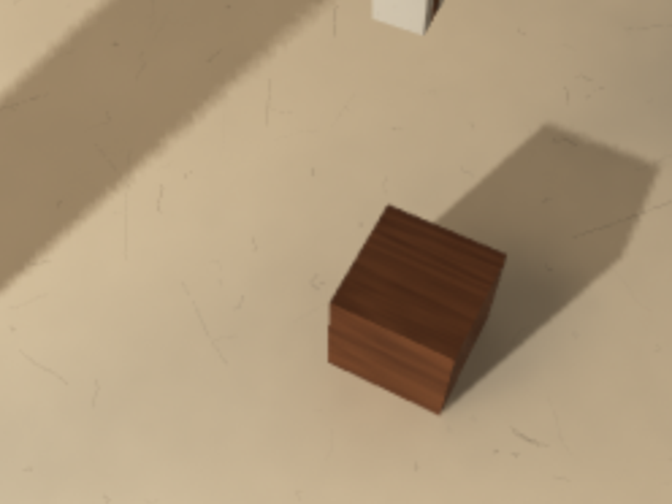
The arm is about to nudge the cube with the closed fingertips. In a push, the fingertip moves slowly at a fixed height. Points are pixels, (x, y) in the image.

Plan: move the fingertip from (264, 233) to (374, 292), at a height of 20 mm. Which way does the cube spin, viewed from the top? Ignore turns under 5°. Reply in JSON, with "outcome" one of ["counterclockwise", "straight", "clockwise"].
{"outcome": "straight"}
